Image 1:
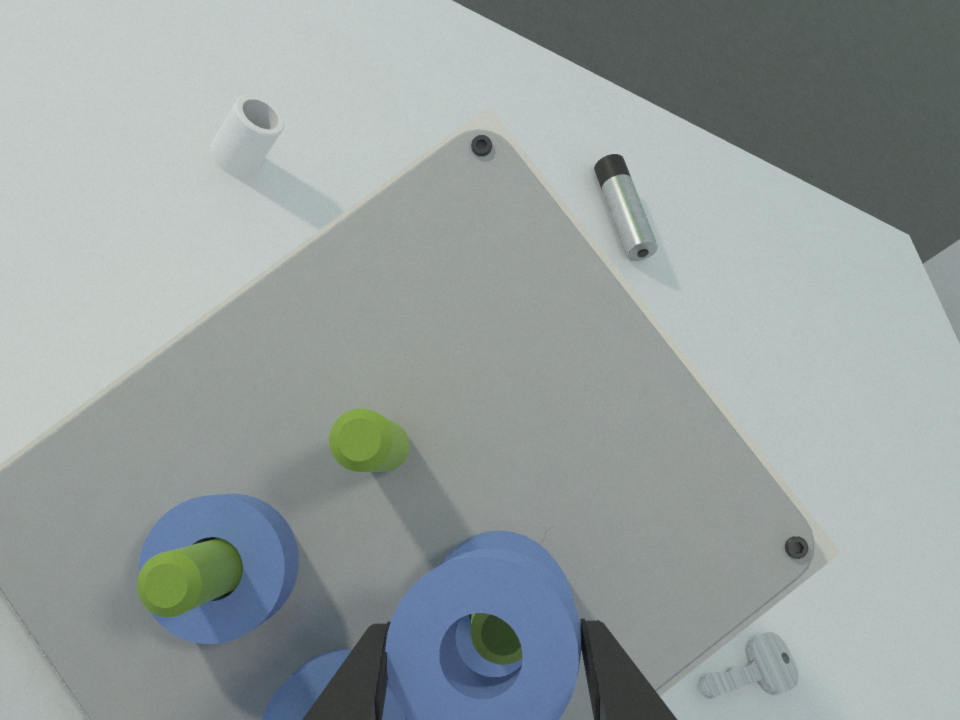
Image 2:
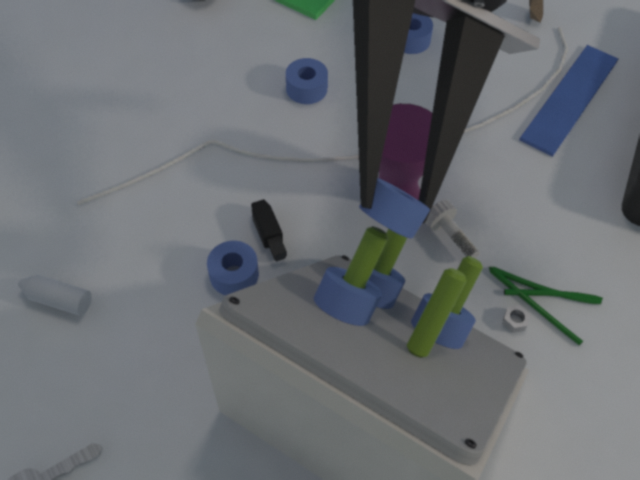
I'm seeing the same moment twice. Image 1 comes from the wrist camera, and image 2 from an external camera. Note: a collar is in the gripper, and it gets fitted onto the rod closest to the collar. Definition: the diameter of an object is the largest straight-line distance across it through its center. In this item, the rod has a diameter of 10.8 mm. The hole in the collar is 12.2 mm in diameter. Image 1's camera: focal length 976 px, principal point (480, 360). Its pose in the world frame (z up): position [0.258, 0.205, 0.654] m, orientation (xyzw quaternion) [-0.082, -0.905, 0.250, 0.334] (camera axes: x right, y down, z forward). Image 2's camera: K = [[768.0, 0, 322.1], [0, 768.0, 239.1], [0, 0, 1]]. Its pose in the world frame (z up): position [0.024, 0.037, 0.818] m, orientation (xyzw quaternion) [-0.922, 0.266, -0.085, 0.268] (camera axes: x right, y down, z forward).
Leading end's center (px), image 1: (493, 637)
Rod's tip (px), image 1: (503, 633)
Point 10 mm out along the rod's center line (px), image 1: (504, 643)
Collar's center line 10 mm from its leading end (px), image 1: (485, 649)
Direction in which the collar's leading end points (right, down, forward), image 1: [0.13, 0.11, 0.99]
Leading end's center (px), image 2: (385, 222)
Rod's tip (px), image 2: (378, 229)
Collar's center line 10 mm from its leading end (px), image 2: (397, 203)
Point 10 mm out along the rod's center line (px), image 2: (388, 210)
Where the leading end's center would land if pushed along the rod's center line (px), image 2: (381, 230)
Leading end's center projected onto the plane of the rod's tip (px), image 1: (493, 633)

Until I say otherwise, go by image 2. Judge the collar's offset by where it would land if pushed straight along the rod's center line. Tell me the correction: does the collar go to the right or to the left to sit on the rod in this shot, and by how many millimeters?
To the left, 1.2 millimeters

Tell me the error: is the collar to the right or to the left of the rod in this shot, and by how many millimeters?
To the right, 1.2 millimeters

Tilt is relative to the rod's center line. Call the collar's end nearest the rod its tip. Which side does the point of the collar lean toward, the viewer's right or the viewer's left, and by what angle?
The viewer's left, 5.6°

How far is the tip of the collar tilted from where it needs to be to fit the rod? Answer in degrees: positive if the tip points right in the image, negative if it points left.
-5.6°

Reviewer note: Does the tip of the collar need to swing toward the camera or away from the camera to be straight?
The tip needs to swing 5.0° away from the camera.

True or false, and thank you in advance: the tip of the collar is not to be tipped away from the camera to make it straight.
False

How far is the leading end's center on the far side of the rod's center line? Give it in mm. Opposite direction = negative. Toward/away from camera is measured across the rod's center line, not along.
1.1

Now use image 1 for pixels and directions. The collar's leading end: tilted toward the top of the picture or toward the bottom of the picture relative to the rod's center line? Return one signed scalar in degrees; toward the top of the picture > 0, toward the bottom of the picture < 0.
0.3

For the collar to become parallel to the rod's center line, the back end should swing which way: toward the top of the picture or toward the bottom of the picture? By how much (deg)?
Up, 0.3 degrees

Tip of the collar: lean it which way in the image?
Left

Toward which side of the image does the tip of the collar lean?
Right
